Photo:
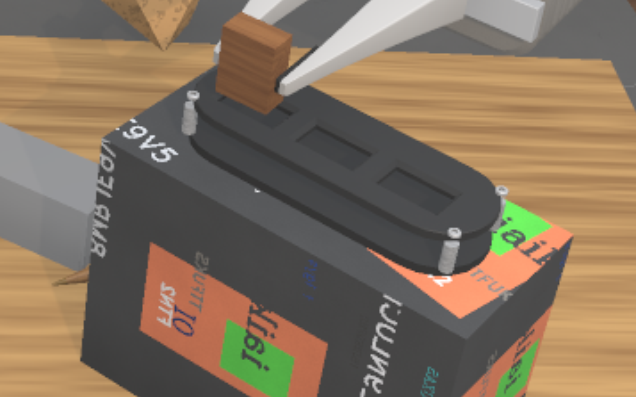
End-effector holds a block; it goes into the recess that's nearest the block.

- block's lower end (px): (249, 95)
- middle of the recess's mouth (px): (255, 102)
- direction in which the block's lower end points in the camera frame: [-0.10, 0.77, 0.63]
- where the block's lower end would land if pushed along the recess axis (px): (247, 107)
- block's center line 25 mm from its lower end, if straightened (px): (258, 35)
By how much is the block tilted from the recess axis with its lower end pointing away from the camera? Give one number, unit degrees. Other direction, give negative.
2
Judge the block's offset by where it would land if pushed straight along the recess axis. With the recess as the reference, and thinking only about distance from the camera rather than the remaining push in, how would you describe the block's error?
Closer to the camera than the target
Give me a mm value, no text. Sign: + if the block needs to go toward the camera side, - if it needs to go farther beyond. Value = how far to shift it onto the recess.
-3.7
